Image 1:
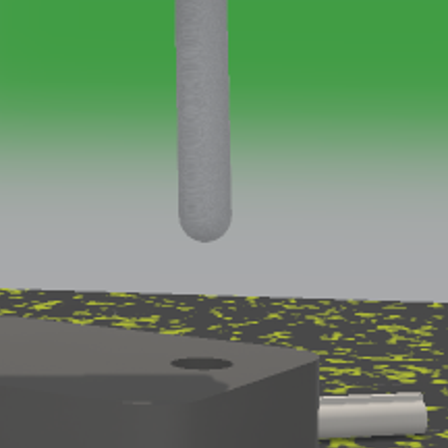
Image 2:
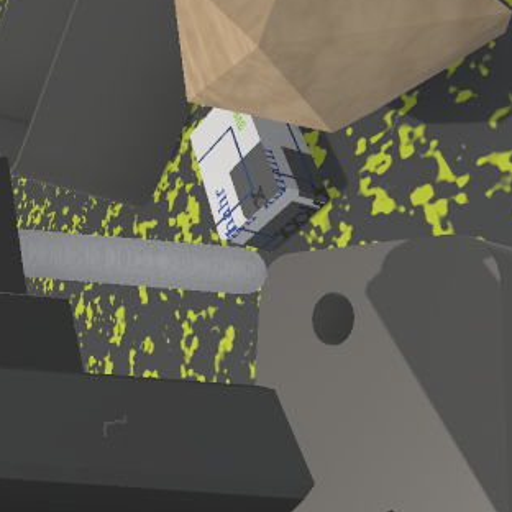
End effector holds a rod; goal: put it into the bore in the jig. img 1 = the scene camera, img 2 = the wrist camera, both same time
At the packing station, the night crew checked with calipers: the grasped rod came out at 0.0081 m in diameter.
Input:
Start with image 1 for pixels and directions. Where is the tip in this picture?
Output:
(205, 241)
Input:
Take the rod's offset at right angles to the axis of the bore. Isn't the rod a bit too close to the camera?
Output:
Yes
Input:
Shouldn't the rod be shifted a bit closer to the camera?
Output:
No
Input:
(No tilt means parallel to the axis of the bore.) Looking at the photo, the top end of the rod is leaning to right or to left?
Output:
left
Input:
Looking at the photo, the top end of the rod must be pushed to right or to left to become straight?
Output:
right
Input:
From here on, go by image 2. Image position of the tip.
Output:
(262, 272)
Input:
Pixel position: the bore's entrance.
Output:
(332, 318)
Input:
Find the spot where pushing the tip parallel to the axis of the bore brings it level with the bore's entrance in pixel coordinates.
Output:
(359, 296)
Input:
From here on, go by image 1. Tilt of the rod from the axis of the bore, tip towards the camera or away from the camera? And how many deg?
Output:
12° towards
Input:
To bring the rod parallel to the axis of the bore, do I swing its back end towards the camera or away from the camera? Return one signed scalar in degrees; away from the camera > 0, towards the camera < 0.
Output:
-12
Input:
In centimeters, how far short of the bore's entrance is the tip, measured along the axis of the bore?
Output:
1.97 cm
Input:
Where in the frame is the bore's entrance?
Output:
(201, 363)
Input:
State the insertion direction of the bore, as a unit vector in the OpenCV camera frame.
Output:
[-0.01, 1.00, 0.00]
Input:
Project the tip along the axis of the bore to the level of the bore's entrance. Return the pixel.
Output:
(204, 372)
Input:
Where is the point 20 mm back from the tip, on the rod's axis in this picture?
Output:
(203, 110)
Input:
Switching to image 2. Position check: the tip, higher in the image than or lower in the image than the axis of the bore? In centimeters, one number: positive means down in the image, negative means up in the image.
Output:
-0.51
